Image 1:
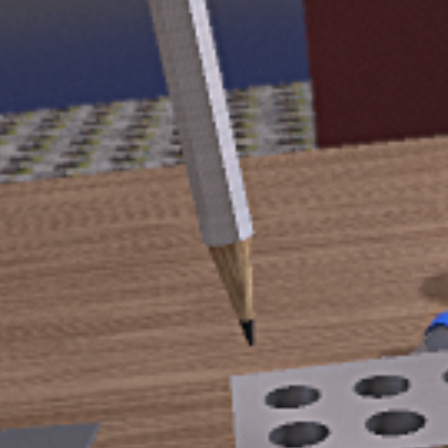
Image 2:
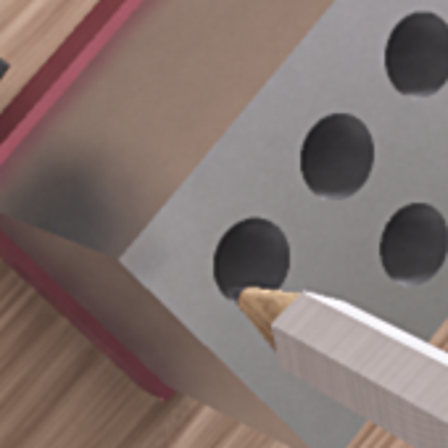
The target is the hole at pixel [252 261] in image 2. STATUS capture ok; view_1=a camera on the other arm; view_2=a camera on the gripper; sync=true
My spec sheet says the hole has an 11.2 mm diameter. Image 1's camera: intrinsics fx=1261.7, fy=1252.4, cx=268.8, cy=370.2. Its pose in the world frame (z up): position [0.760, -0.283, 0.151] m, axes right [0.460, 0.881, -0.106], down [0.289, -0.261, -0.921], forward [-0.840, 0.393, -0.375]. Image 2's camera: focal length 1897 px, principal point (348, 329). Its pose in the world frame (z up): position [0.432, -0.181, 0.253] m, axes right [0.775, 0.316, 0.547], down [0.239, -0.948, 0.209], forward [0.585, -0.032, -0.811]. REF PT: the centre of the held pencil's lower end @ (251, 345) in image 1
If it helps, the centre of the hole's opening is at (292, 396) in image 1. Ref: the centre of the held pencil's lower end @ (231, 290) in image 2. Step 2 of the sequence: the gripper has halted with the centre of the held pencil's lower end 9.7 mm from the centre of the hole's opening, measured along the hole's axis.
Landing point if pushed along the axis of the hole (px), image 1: (256, 390)
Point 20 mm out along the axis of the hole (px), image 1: (281, 300)

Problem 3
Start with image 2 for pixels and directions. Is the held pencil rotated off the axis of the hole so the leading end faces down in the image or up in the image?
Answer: Up

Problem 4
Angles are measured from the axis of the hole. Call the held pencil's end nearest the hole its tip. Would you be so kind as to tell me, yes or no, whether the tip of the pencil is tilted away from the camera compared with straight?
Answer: Yes

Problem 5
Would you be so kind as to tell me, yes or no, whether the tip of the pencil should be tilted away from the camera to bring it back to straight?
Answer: No
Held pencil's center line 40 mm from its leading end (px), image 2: (390, 377)
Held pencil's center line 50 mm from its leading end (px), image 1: (195, 90)

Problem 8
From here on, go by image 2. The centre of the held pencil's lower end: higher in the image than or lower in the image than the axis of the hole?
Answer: Lower

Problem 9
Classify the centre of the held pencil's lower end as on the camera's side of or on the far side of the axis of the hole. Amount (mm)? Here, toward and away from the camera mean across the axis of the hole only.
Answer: Camera's side, 7.5 mm
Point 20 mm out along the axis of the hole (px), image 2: (339, 293)
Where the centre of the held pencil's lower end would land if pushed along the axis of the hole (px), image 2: (191, 275)

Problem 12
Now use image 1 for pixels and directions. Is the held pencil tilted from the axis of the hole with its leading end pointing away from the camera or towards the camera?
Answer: Towards

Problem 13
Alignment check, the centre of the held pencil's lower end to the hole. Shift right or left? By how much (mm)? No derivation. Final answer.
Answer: Right, 6.7 mm

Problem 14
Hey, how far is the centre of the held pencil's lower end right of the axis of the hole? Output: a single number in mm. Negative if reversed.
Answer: -6.7

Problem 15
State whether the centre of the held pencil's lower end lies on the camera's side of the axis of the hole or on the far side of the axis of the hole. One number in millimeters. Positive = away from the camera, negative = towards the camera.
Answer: 5.3

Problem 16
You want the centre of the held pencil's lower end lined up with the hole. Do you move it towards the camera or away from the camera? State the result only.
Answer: Towards
